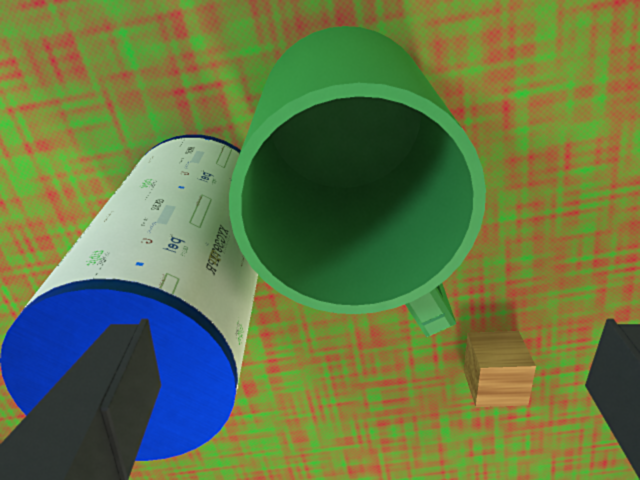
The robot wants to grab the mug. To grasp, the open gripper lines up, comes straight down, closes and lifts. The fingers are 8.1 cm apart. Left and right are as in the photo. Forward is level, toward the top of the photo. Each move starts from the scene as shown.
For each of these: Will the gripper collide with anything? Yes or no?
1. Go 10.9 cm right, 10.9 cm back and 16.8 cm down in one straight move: Yes
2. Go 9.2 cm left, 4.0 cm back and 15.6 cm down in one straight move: Yes
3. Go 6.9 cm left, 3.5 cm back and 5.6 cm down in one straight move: Yes
